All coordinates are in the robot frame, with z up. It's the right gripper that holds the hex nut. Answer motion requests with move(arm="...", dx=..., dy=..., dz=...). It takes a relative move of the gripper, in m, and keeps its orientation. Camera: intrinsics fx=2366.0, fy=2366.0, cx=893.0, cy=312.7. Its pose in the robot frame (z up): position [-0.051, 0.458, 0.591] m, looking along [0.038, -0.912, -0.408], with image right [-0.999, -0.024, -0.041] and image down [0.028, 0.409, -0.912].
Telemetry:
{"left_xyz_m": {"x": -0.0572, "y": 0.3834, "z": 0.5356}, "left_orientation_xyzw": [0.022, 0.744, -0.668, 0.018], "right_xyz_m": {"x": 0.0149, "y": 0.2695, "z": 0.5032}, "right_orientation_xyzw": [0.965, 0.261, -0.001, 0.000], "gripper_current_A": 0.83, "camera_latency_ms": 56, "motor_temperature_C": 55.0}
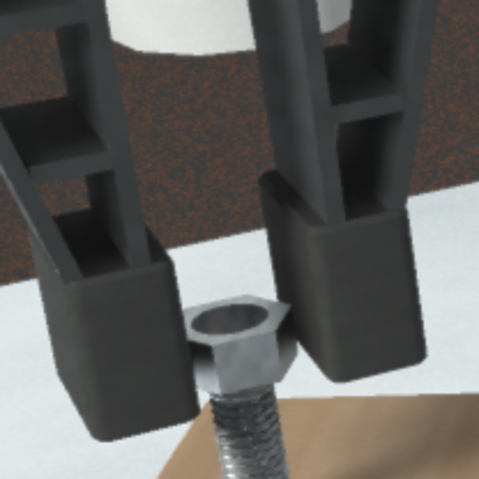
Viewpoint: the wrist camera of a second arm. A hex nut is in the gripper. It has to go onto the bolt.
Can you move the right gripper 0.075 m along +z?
move(arm="right", dx=0.0000, dy=0.0000, dz=0.0750)
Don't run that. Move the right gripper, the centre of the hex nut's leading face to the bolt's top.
move(arm="right", dx=0.0000, dy=0.0002, dz=-0.0013)
